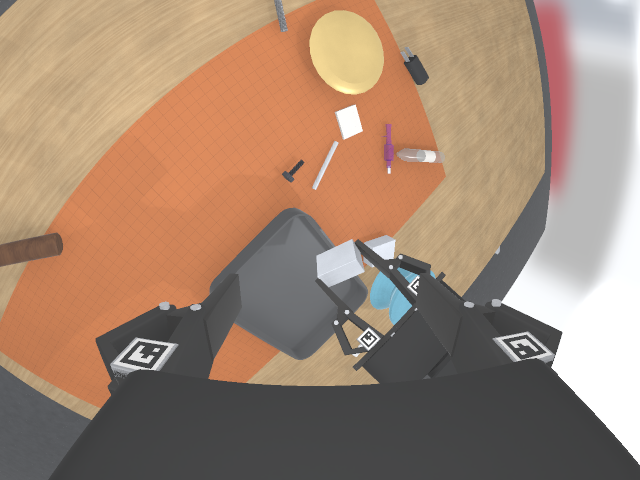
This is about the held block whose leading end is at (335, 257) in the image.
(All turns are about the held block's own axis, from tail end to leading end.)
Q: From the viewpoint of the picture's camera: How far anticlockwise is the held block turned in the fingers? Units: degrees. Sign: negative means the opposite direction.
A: -31

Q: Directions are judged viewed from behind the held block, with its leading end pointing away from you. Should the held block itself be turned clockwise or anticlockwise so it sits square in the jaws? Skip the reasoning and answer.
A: Clockwise
